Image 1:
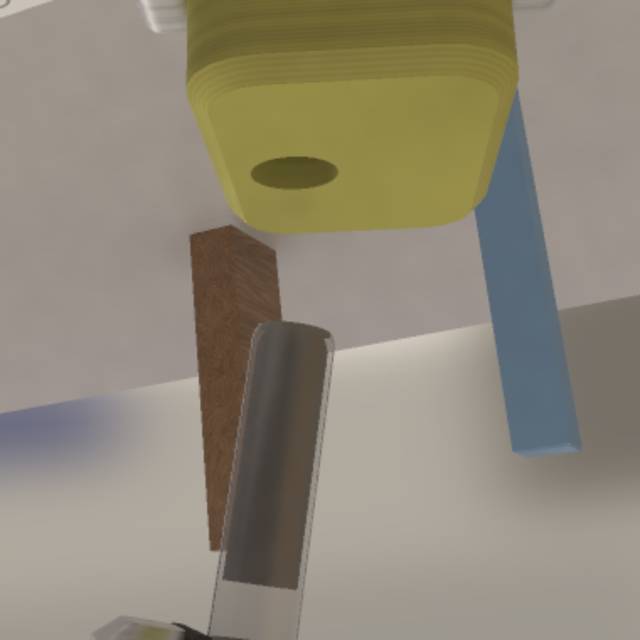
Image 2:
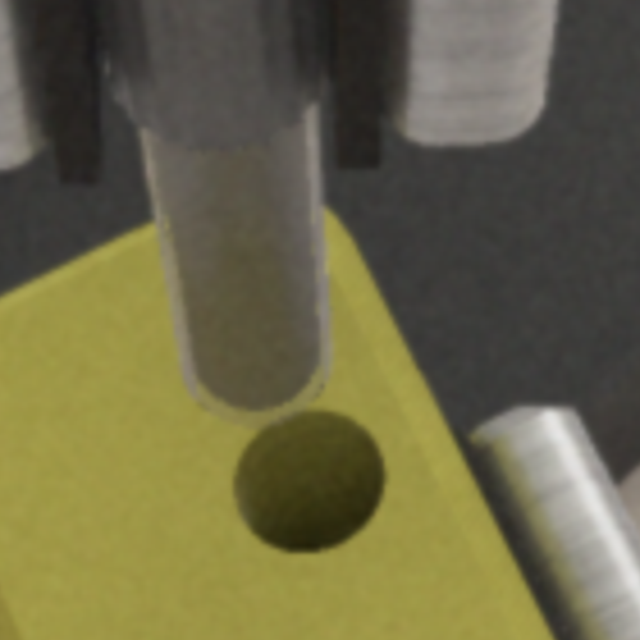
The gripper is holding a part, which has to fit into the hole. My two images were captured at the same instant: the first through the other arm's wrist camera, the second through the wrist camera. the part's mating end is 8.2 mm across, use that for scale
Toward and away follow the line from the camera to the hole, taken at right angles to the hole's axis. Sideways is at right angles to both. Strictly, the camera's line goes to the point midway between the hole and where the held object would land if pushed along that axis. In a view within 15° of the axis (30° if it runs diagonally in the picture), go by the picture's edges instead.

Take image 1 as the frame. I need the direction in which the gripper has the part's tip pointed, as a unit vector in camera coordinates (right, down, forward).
[0.13, -0.94, 0.31]
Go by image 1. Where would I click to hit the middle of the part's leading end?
x=295, y=330
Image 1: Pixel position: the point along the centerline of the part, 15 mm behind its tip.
x=273, y=484
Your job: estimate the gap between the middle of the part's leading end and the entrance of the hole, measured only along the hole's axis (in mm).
17
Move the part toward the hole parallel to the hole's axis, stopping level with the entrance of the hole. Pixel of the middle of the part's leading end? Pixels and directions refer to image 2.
x=315, y=481
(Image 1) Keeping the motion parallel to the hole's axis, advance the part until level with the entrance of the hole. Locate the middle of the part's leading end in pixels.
x=291, y=173
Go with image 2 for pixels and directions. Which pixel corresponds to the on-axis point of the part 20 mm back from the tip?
x=233, y=165
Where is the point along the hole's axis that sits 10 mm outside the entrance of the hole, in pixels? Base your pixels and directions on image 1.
x=296, y=265
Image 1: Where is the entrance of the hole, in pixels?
x=294, y=173
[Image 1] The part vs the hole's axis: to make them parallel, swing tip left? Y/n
yes
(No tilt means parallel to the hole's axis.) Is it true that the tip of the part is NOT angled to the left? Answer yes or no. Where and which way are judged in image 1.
yes
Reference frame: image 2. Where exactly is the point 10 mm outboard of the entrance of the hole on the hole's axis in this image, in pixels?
x=275, y=415
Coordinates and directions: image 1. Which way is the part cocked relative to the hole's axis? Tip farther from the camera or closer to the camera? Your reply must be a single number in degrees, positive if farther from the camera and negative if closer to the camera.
-1
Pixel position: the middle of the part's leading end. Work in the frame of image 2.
x=257, y=365
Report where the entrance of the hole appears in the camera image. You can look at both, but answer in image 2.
x=309, y=481
